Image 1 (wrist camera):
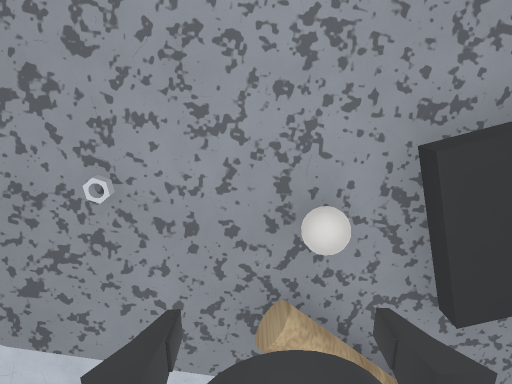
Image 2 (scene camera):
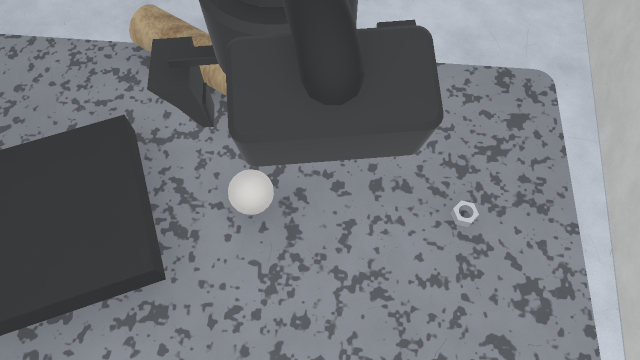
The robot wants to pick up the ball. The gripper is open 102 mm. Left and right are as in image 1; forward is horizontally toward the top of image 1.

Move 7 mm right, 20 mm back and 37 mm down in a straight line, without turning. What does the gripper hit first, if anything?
Nothing
